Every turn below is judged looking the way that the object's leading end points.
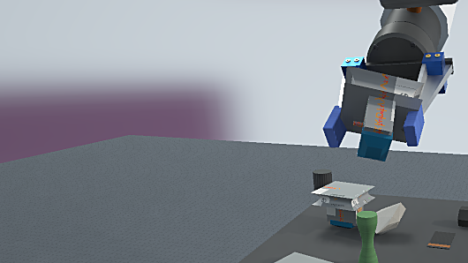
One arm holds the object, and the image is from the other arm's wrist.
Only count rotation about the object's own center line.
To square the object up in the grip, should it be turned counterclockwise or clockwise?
Clockwise
